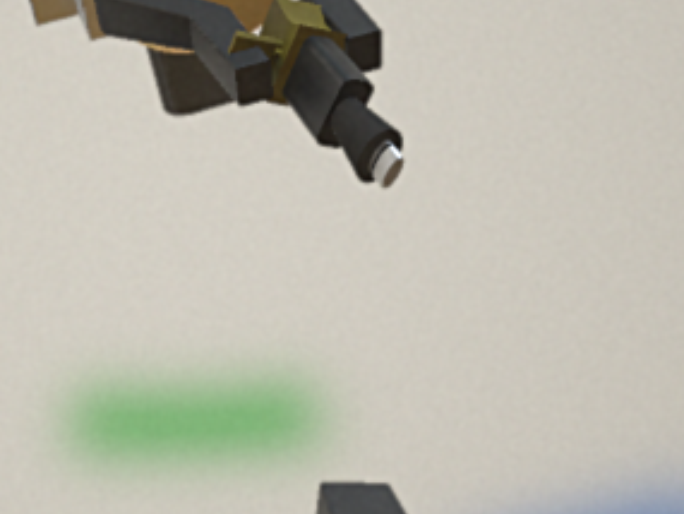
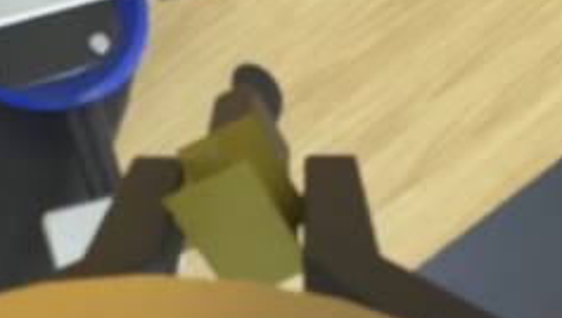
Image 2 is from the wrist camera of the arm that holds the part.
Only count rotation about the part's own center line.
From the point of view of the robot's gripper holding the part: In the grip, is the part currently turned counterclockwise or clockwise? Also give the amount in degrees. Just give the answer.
counterclockwise, 27.3°
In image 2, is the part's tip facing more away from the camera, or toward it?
away
